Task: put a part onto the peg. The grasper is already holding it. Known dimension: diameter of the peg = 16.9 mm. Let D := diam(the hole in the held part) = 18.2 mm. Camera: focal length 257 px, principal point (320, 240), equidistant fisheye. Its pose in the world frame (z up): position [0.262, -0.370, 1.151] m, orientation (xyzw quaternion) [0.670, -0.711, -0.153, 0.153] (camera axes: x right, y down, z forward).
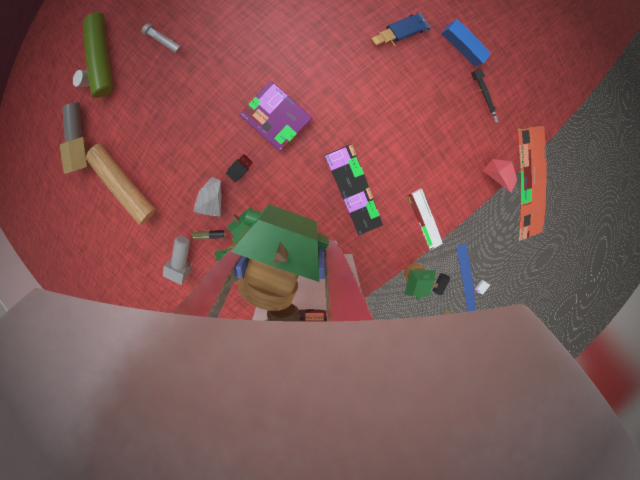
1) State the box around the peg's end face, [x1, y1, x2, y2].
[270, 301, 295, 317]
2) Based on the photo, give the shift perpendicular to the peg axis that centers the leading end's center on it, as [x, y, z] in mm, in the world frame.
[-0.5, -7.9, 0.9]
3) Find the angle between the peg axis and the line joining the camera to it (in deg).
49.9
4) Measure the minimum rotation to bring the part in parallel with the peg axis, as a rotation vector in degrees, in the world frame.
[0, -2, 22]
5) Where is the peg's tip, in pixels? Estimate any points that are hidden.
(282, 309)
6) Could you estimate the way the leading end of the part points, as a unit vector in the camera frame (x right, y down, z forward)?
[-0.37, 0.86, 0.36]
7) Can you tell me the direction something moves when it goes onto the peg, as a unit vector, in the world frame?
[-1.00, 0.06, 0.00]
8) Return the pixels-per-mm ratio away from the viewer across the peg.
1.2
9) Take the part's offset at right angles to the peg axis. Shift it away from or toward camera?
Toward
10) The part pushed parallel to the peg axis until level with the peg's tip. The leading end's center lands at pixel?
(267, 308)
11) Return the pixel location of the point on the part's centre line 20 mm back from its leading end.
(277, 257)
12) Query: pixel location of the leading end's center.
(265, 291)
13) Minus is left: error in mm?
-8 mm
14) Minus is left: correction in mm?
8 mm
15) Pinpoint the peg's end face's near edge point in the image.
(283, 317)
